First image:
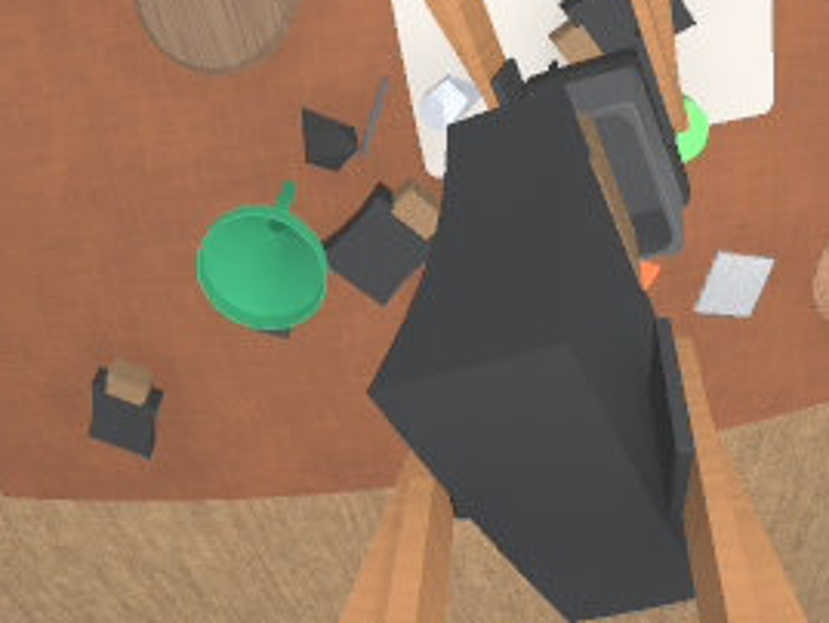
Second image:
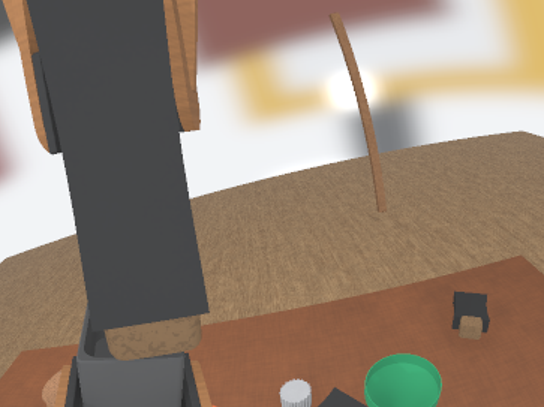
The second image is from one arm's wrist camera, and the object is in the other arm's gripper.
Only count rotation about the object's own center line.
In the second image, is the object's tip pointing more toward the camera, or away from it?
away

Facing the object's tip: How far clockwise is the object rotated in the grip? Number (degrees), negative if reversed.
20

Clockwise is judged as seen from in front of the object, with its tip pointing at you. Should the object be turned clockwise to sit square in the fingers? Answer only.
no
